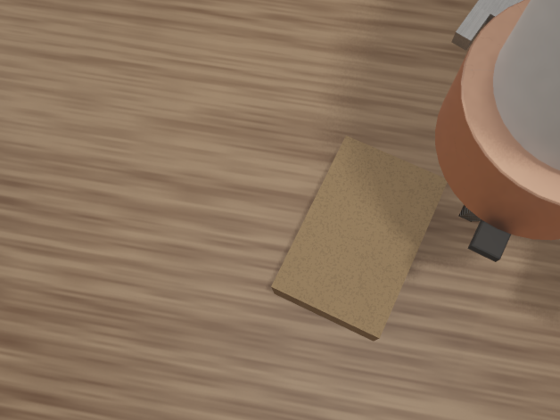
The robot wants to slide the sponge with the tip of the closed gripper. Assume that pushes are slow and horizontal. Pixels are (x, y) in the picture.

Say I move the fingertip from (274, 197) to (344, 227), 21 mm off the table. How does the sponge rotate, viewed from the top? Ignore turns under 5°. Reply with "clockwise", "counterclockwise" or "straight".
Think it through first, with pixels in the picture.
In the picture, it goes mostly right.
The center of mass is at (359, 237).
The push's line passes through the center of mass.
Pushing right, through the center of mass, slides it with almost no turn.
Answer: straight
